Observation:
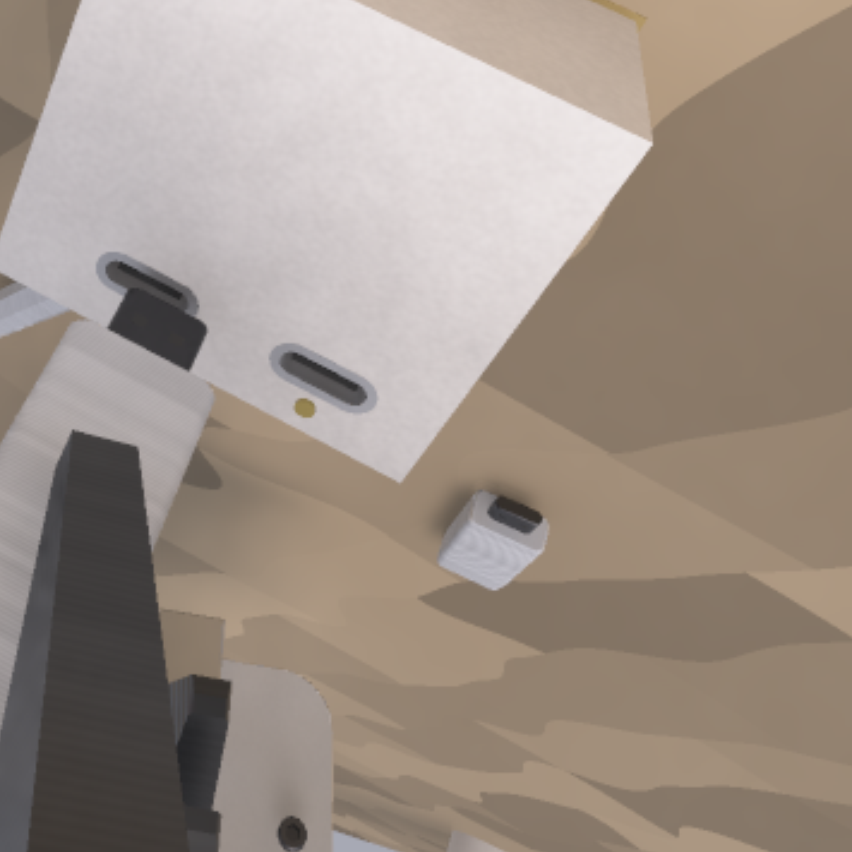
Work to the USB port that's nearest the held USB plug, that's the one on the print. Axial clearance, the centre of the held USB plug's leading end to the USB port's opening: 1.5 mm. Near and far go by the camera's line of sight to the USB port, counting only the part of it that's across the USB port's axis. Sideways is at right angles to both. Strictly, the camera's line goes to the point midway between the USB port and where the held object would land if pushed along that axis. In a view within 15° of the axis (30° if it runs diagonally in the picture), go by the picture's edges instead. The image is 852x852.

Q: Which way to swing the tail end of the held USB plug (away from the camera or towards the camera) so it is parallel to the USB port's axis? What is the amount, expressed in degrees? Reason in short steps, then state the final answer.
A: Tip at [167, 310]
30 mm back along its center line: [13, 621]
If it were straight, that would be at [26, 591]
The difference has a component of 38.0 px away from the camera
At about 8.36 px/mm, that's 38.0 / 8.36 = 4.5 mm
Its tail end leans asin(4.5 / 30) = 9° that way, so its tip points towards the camera
=> 9° towards
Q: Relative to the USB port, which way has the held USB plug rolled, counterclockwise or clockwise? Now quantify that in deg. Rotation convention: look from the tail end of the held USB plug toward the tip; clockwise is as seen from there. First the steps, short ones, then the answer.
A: Across its tip, its midline runs from [128, 290] to [207, 331]
Matched to the USB port, that would run from [128, 290] to [207, 331]
So it's rolled about 0°
=> 0°
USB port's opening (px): [146, 286]
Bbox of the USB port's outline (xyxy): [105, 260, 188, 313]
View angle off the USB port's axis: 43°
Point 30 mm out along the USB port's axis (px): [1, 553]
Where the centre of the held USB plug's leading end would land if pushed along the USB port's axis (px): [172, 300]
